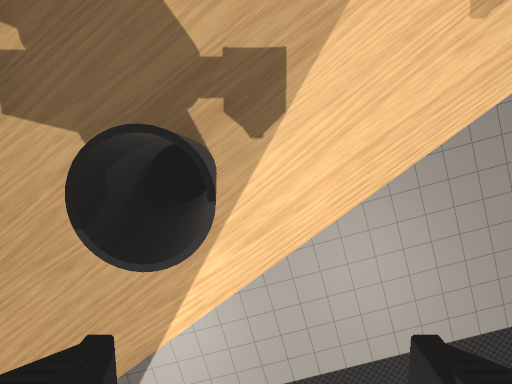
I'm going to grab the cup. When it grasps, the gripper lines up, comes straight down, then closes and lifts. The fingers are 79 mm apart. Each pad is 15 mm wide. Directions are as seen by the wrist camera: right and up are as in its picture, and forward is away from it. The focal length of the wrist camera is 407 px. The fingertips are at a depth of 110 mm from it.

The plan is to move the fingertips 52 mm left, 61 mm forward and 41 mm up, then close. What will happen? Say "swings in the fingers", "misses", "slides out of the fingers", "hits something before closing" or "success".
success
